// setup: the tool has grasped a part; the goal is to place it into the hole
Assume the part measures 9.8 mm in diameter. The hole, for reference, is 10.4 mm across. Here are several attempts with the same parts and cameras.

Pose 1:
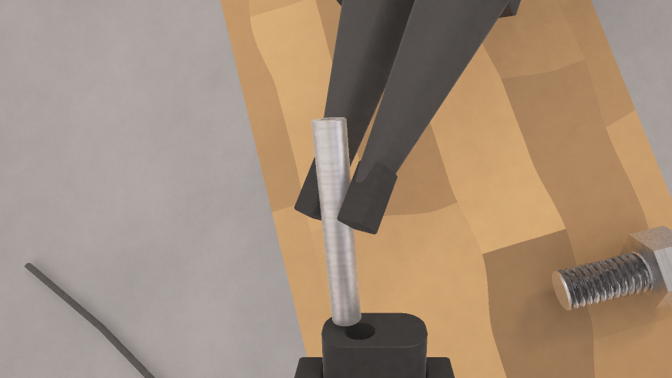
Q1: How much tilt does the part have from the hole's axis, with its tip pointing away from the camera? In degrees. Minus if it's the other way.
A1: +4

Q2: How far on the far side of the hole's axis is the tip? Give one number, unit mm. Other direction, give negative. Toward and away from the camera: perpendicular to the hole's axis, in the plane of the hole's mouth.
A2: +4.0
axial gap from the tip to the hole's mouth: 2.8 mm

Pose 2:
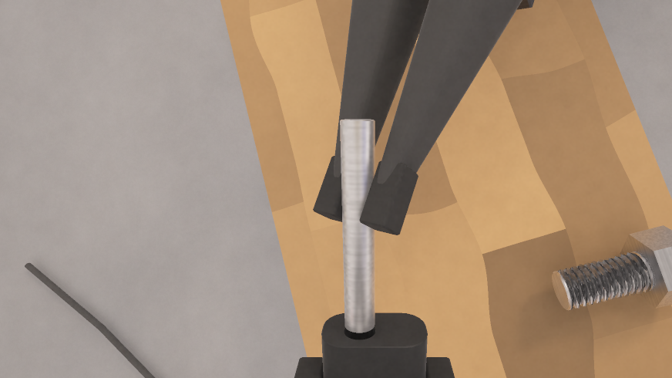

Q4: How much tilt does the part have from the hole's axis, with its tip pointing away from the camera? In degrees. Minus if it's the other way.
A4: 0

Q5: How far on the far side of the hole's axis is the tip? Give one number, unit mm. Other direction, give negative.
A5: 0.0
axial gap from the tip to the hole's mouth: 2.4 mm
